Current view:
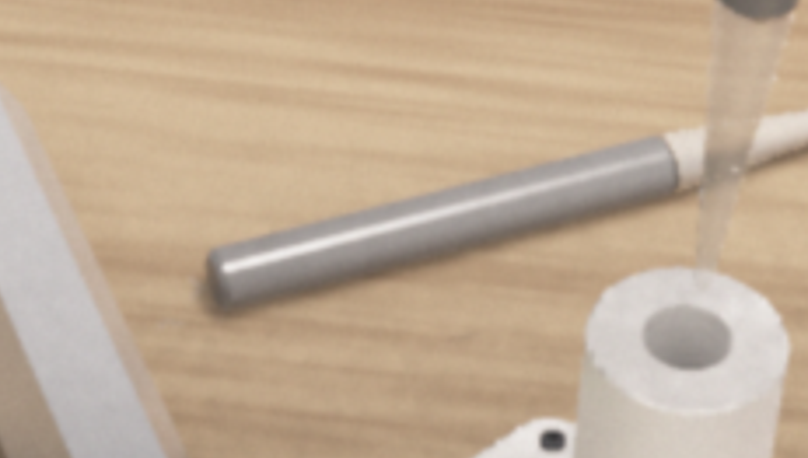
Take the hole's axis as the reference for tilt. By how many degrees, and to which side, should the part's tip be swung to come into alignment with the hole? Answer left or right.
2 degrees, right
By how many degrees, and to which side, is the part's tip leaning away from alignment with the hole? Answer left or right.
2 degrees, left
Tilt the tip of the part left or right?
Right
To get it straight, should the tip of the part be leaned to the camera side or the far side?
Lean it 2° to the far side.
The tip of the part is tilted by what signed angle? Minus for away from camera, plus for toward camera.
+2°
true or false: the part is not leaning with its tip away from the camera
true
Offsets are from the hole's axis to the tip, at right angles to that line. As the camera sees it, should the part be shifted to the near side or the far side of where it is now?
the near side
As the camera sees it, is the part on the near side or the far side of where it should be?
the far side
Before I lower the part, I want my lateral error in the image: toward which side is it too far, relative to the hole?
The right.
